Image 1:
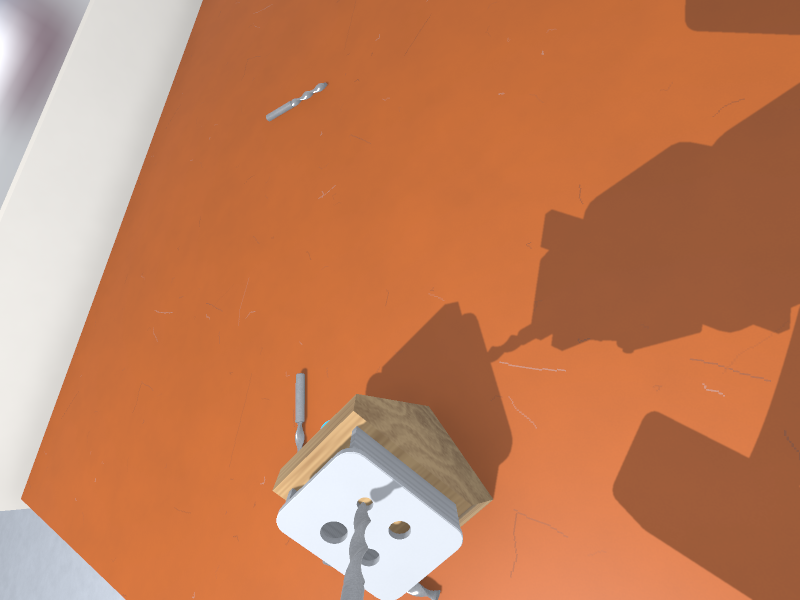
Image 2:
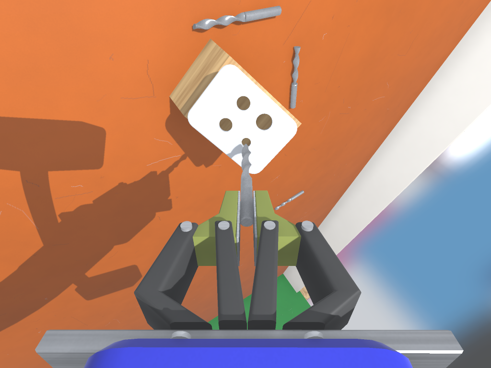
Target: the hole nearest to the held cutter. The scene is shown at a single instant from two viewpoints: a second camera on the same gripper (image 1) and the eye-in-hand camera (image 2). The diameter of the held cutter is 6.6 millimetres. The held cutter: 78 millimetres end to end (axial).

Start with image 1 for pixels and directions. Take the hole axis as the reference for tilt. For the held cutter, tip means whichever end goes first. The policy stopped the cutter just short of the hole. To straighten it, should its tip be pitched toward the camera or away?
Its tip should be pitched toward the camera.
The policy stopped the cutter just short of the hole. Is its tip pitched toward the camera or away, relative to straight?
Its tip is pitched away from the camera.
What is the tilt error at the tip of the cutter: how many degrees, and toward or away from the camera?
13° away from the camera
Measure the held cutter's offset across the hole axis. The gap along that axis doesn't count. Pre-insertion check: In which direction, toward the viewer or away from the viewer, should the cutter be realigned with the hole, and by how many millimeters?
Away from the viewer, 2.6 mm
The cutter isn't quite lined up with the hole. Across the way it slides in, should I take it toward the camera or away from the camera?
away
